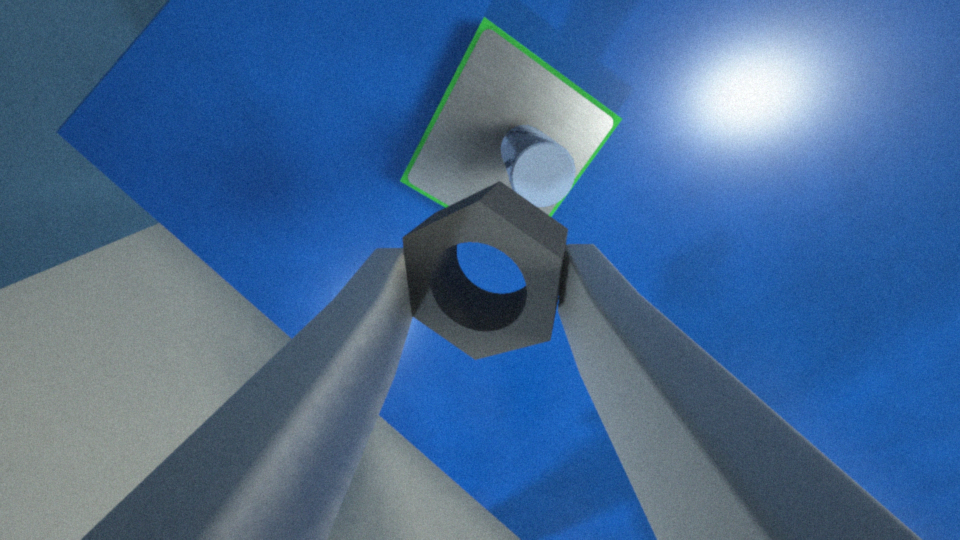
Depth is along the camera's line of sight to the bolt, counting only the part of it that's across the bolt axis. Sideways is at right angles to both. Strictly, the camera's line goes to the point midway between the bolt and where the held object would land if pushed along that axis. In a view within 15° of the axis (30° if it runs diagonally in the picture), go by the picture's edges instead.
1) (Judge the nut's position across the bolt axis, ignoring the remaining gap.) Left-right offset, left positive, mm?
22.1 mm

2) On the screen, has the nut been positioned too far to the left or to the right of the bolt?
It has been positioned too far to the left.

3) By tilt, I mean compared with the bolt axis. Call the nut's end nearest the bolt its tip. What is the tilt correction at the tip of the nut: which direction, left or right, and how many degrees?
Left, 15°

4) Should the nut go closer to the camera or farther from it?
Closer

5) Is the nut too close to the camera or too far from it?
Too far
